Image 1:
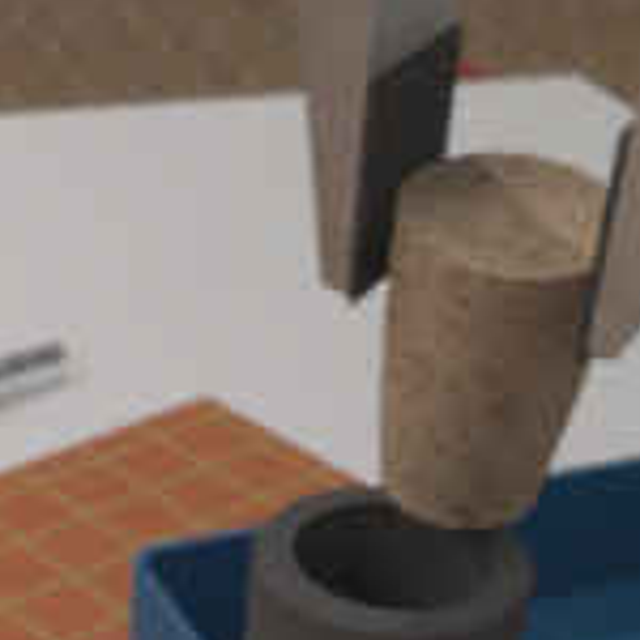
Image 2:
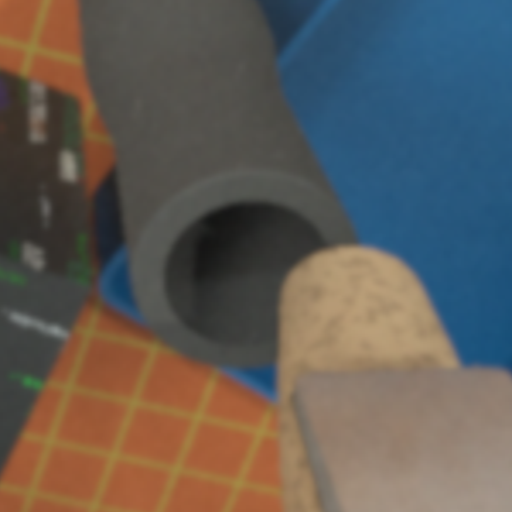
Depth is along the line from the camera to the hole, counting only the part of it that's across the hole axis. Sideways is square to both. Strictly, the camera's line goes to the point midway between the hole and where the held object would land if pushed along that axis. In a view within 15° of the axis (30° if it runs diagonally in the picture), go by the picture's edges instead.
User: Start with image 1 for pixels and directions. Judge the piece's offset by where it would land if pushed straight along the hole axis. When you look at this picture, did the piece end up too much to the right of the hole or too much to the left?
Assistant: right
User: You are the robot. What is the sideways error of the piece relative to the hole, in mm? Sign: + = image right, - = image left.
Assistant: +4.7 mm
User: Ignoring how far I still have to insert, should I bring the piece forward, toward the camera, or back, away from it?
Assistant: I should bring it forward.
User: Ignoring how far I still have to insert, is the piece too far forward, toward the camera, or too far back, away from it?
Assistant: It's too far back.
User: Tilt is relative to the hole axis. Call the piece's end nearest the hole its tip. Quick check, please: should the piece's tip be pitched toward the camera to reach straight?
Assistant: Yes
